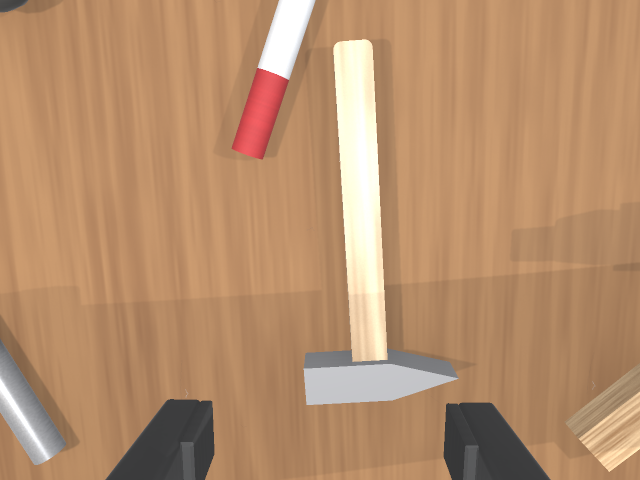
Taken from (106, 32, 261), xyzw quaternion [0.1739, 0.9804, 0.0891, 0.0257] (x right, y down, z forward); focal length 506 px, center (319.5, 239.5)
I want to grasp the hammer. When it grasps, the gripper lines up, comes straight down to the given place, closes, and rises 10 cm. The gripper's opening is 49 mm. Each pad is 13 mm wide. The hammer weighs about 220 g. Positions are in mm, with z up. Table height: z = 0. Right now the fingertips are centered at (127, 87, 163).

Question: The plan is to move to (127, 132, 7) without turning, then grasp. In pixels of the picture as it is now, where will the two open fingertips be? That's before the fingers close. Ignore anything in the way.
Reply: (310, 339) and (403, 340)

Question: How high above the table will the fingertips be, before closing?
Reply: 7 mm

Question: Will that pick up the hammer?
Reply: Yes.

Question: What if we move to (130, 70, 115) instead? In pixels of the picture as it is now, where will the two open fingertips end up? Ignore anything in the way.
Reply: (216, 294) and (379, 295)
